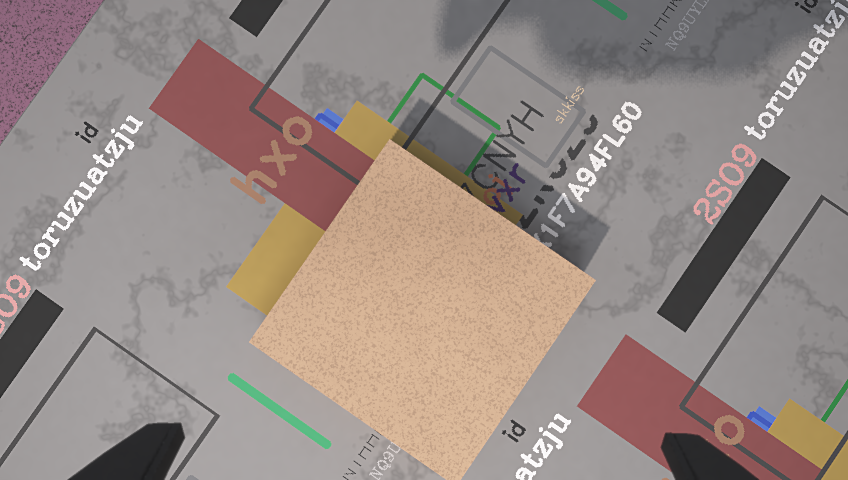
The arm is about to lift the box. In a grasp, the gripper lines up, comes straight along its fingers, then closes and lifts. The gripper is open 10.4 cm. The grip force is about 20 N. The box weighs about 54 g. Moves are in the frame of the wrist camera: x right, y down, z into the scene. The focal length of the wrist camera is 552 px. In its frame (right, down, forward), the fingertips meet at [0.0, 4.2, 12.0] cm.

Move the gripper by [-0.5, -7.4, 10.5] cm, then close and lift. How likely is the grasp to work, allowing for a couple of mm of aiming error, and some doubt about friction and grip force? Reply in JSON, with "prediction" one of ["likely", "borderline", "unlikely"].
{"prediction": "unlikely"}

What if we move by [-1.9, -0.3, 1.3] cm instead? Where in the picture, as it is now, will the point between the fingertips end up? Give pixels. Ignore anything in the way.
[342, 403]

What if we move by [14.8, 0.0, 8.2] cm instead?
[826, 355]

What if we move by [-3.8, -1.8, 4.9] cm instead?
[300, 319]

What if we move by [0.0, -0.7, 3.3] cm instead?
[421, 368]

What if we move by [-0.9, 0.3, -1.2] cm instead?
[378, 472]

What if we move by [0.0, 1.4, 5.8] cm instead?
[423, 414]
